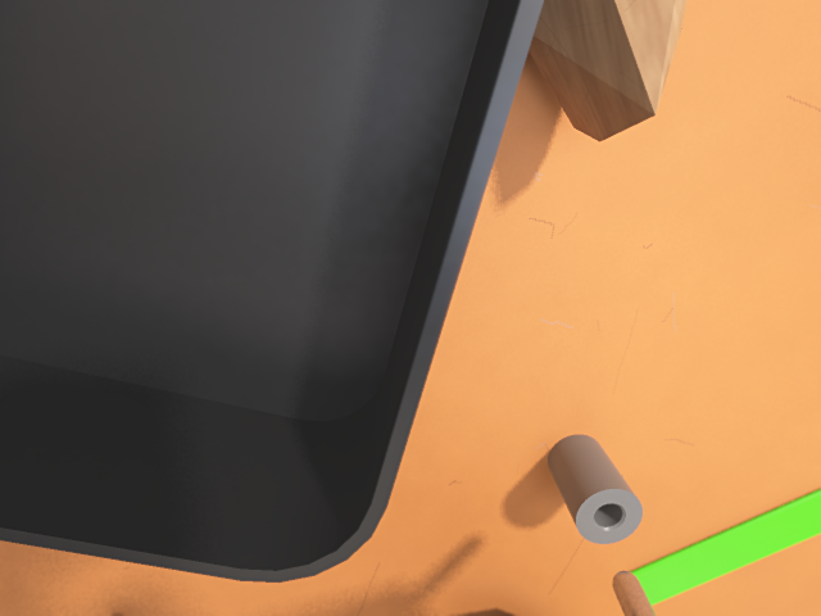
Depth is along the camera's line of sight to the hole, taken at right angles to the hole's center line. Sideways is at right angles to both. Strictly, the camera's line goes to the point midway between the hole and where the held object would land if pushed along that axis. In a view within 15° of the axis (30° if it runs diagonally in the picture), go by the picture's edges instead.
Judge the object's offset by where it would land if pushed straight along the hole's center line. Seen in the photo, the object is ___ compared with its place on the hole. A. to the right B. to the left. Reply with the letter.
B

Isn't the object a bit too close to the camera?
Yes

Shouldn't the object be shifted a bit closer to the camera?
No

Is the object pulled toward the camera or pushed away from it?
pulled
